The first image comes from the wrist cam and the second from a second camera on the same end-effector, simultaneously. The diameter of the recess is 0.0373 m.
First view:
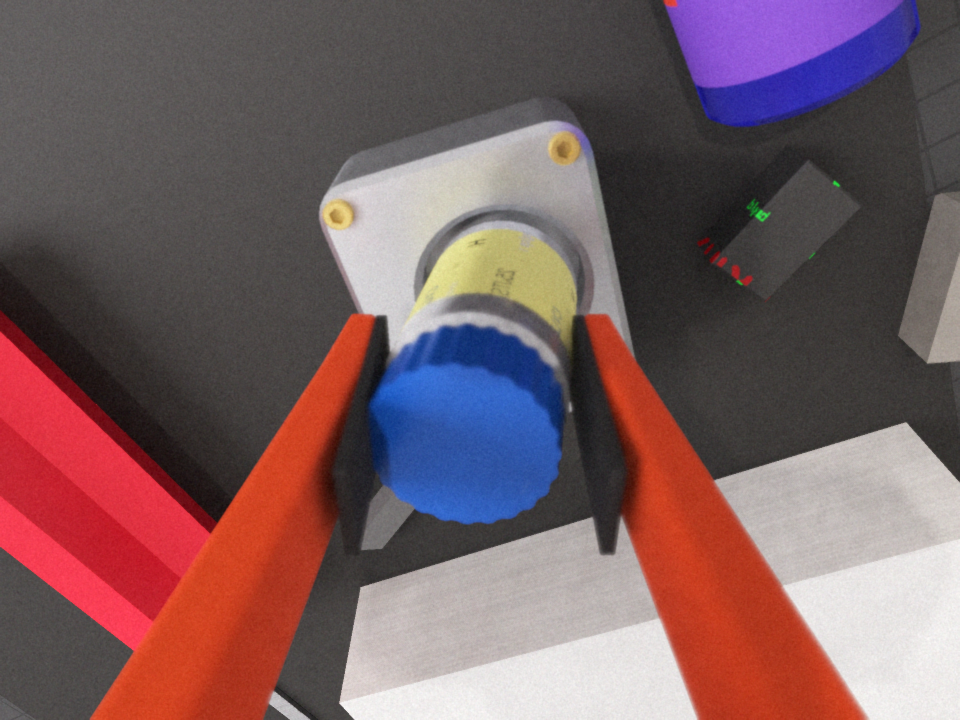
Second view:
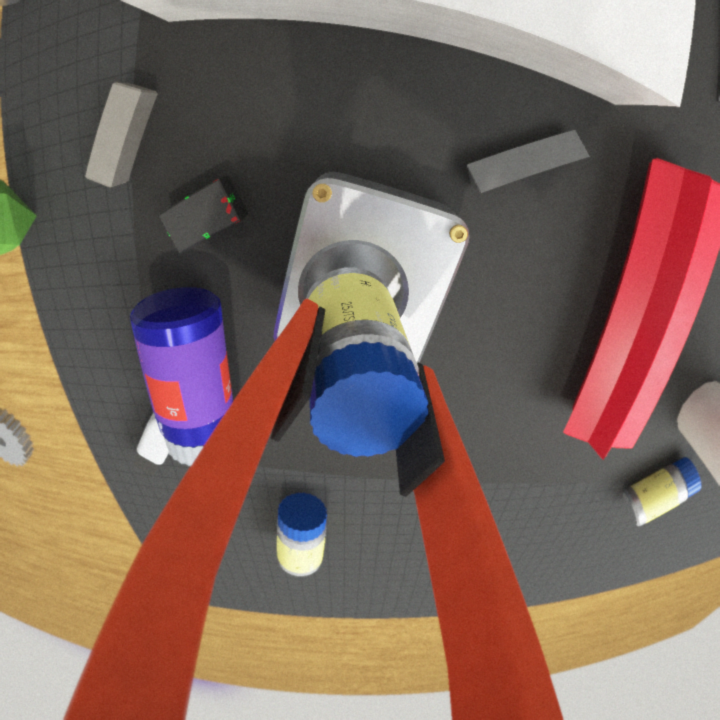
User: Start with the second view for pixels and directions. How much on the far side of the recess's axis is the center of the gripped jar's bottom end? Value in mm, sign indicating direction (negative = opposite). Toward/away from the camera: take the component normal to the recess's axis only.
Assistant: 2.7
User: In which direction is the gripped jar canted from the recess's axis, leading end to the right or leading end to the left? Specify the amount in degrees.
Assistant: left, 7.0°
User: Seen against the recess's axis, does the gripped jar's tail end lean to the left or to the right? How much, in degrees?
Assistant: right, 7.0°
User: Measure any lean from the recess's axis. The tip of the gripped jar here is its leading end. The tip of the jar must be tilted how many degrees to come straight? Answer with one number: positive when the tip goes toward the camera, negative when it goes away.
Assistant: -4.8°
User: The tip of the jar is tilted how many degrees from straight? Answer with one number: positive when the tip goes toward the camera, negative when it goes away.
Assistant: +4.8°
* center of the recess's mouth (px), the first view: (503, 291)
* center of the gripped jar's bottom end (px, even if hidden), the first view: (505, 286)
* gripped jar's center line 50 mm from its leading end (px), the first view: (468, 418)
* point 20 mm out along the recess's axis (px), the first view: (506, 335)
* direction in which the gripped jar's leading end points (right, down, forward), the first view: [0.15, -0.51, 0.85]
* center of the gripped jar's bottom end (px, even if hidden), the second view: (348, 304)
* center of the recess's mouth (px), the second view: (353, 293)
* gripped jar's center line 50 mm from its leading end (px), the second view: (366, 397)
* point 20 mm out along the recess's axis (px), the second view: (352, 317)
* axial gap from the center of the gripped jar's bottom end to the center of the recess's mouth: 3.8 mm
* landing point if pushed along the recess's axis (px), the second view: (348, 300)
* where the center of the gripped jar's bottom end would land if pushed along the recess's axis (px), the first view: (504, 278)
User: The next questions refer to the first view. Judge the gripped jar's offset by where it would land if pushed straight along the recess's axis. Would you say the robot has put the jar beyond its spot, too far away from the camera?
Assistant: No
